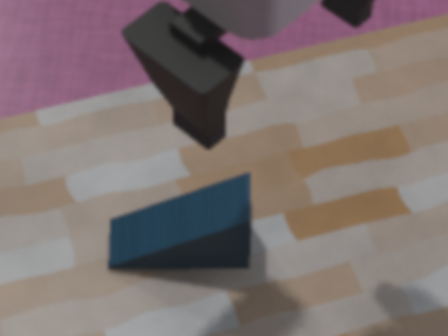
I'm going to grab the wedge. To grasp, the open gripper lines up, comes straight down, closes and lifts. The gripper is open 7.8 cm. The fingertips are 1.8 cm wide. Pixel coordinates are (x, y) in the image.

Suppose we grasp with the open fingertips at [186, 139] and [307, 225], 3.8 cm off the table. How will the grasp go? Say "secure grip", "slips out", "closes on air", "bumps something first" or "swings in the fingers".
slips out
